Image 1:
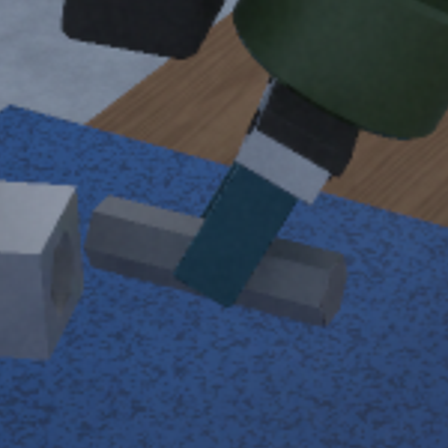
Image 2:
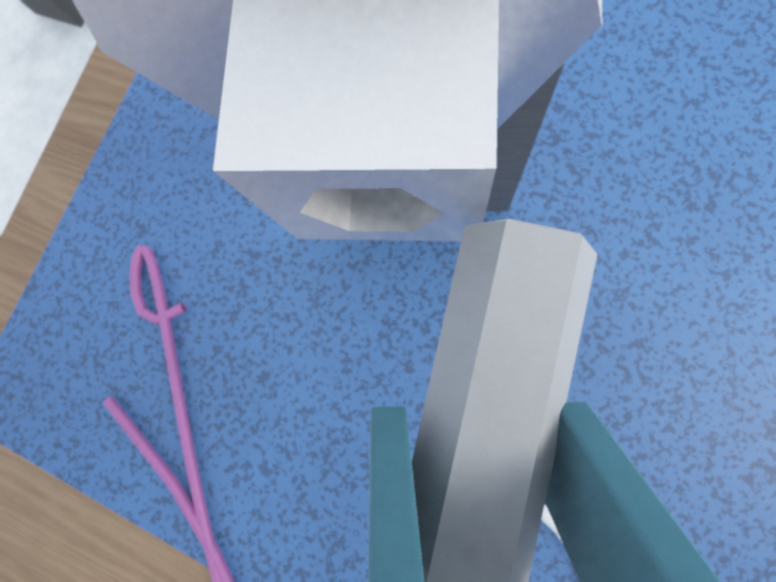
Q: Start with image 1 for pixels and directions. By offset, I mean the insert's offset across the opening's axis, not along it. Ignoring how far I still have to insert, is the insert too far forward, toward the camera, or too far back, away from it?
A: It's too far back.
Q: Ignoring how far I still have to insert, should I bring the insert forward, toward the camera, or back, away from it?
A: I should bring it forward.
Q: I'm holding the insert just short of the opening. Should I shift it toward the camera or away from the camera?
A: I should shift it toward the camera.
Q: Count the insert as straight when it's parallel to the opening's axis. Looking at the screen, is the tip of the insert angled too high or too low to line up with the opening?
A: Too high
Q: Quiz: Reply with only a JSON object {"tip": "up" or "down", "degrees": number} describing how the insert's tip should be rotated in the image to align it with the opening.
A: {"tip": "down", "degrees": 9}
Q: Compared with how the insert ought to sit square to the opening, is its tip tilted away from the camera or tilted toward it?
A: Away from the camera
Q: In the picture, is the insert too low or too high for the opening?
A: It's too high in the picture.
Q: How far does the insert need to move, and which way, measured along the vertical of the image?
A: 11.4 mm toward the bottom
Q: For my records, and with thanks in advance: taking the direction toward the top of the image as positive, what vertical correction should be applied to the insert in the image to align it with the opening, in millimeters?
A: -11.4 mm
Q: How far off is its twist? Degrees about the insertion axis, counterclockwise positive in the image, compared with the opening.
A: -3
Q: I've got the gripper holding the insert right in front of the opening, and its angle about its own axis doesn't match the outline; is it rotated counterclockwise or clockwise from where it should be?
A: It's rotated 3° clockwise from where it should be.
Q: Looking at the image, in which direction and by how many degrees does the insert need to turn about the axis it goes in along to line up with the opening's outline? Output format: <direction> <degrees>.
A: counterclockwise 3
